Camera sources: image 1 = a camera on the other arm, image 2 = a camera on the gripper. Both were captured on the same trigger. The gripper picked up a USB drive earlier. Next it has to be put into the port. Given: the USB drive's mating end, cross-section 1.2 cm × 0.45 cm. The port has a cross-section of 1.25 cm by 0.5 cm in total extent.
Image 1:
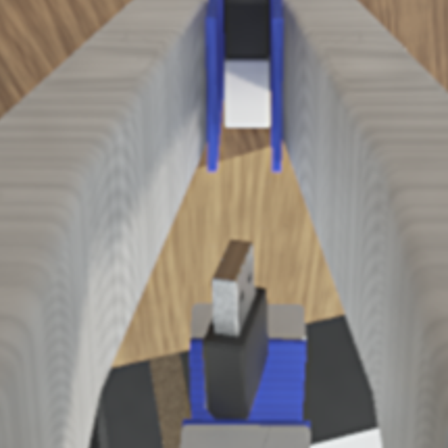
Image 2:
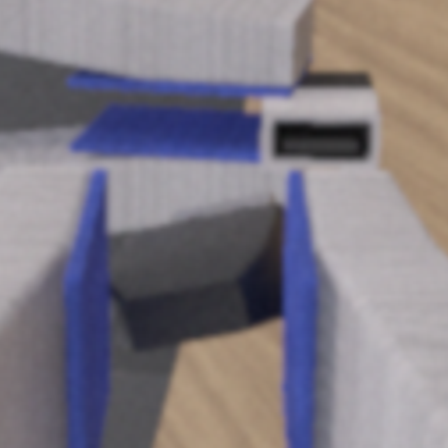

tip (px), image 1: (232, 259)
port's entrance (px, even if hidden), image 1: (247, 102)
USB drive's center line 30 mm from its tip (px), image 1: (238, 388)
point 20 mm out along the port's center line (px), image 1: (248, 191)
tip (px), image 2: (227, 219)
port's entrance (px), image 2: (320, 140)
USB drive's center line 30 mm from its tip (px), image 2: (190, 303)
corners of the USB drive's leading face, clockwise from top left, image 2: (172, 211), (273, 190), (282, 227), (181, 247)
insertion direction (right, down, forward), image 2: [0.04, -0.30, 0.95]
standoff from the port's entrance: 26.3 mm
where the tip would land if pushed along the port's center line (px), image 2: (233, 158)
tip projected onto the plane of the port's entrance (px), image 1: (231, 139)

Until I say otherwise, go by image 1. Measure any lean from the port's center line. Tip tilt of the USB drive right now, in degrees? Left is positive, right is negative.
+2°

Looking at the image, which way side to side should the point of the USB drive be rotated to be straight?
Right

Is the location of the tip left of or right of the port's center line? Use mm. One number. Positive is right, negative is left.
-2.9

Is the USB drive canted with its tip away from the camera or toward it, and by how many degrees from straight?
Tip away from the camera, 5°

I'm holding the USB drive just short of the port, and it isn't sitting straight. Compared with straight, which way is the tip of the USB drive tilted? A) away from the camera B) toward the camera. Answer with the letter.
A

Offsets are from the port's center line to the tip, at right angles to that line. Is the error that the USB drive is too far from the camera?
No

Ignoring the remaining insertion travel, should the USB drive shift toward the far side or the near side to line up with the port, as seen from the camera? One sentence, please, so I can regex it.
It should shift toward the far side.

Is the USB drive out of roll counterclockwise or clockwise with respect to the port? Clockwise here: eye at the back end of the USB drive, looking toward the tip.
counterclockwise

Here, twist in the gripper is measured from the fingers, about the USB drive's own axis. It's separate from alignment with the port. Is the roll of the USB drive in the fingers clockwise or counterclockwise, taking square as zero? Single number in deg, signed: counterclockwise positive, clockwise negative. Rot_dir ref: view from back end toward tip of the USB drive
14

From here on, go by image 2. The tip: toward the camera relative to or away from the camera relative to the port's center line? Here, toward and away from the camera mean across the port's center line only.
away

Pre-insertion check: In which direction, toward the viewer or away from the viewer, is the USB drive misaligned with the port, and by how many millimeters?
Away from the viewer, 2.4 mm

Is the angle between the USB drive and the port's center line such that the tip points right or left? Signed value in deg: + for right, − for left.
5

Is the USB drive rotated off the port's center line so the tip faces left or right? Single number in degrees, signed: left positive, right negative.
-5
